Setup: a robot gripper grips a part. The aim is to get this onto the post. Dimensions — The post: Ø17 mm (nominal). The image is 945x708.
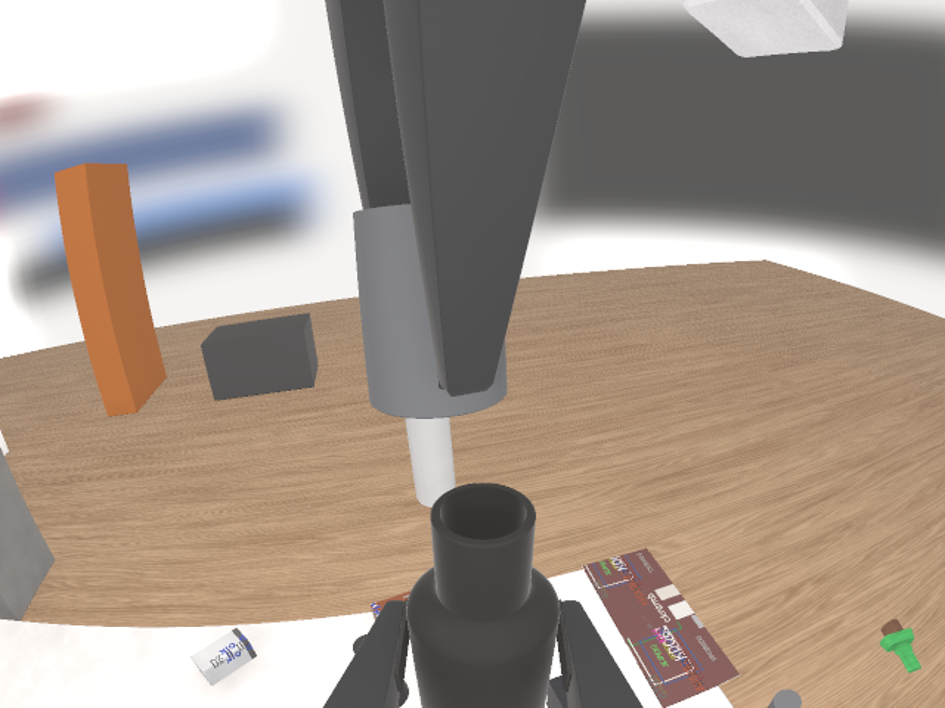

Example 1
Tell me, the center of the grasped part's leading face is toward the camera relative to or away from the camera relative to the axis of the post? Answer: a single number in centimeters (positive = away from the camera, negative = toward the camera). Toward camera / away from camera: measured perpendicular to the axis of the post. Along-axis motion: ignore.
+1.2
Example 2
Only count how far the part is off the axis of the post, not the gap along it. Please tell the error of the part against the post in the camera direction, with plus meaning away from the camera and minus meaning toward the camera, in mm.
+12 mm
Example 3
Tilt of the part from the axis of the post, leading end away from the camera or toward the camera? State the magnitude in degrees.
7.3° toward
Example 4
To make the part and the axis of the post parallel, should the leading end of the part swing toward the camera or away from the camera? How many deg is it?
7.3° away
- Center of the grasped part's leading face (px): [438, 395]
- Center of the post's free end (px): [483, 511]
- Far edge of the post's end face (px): [480, 481]
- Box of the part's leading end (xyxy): [370, 376, 507, 419]
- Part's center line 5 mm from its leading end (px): [436, 366]
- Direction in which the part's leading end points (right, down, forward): [0.05, 0.97, 0.24]
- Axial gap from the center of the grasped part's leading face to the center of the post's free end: 1.5 cm
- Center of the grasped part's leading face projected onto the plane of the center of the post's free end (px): [441, 470]
